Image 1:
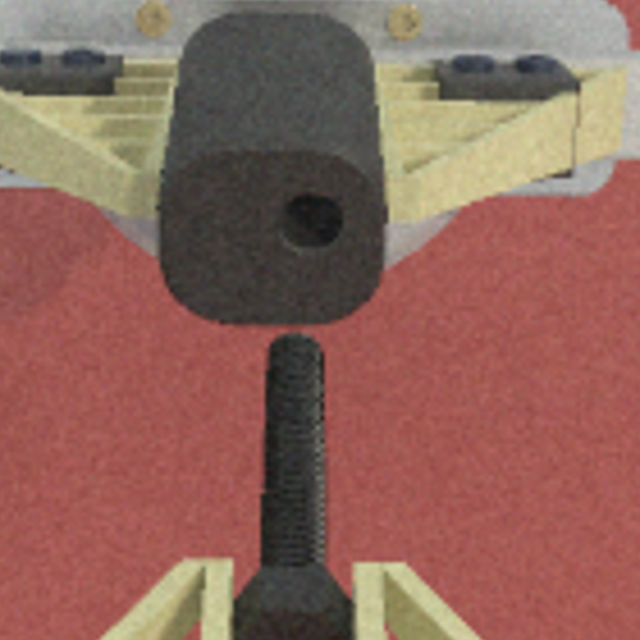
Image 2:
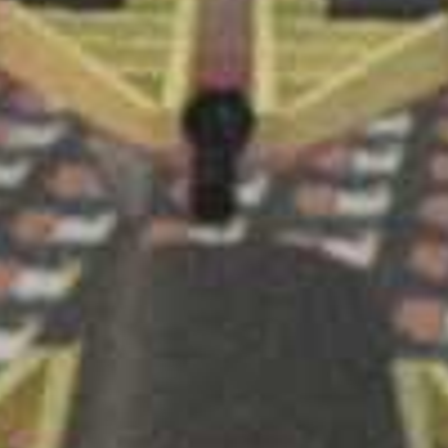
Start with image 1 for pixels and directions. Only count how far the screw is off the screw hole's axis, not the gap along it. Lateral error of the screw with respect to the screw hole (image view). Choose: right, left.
Left

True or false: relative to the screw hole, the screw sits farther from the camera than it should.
False

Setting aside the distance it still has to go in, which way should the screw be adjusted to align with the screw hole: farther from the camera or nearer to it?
Farther

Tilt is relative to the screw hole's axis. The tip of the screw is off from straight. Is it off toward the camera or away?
toward
